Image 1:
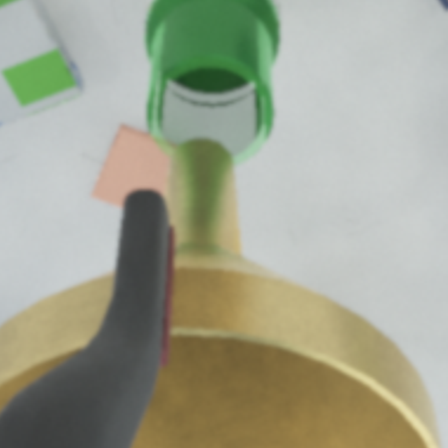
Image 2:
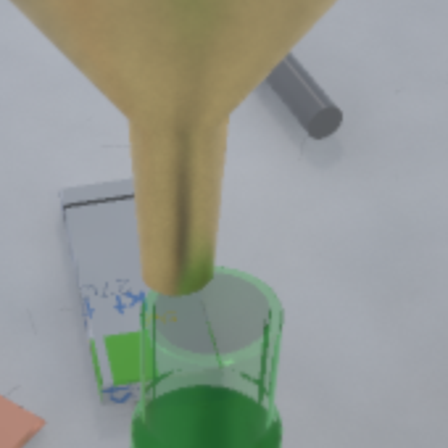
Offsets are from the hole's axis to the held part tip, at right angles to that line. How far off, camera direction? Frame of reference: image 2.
2.3 mm too far from the camera.

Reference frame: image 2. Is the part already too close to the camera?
No

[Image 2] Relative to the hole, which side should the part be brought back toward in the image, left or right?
Right

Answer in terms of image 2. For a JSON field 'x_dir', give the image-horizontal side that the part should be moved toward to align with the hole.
right
